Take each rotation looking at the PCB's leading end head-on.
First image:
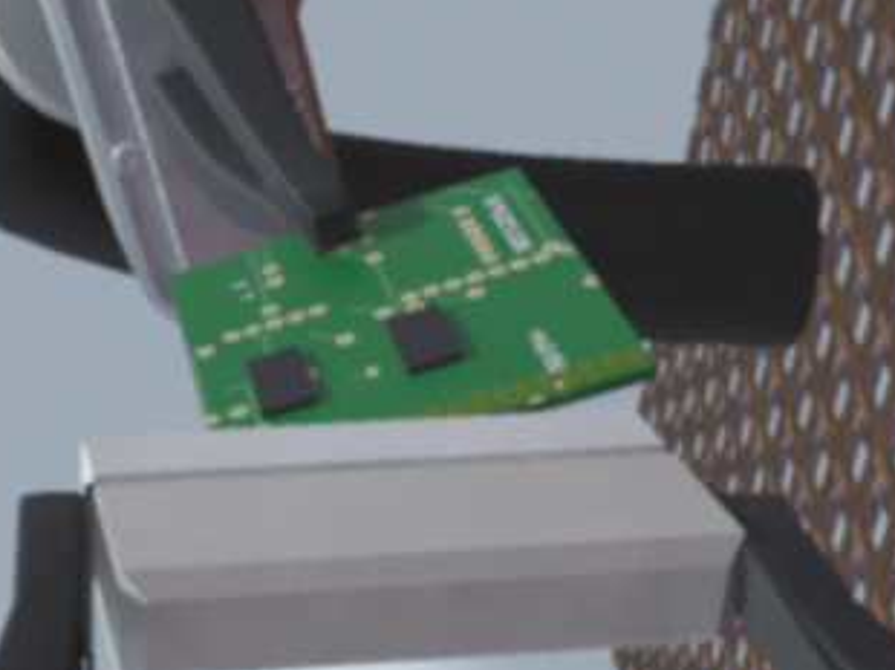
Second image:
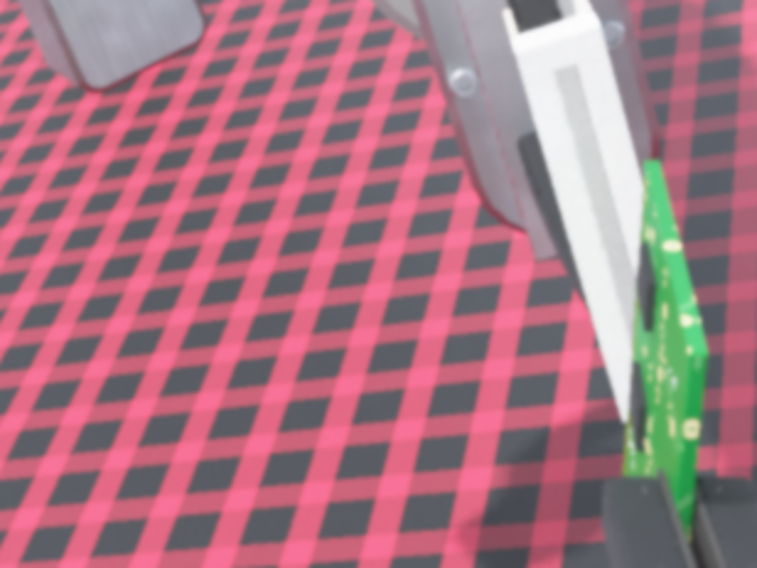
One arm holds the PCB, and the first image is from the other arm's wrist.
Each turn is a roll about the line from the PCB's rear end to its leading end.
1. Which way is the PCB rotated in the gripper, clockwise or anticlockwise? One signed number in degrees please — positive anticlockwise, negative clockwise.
0
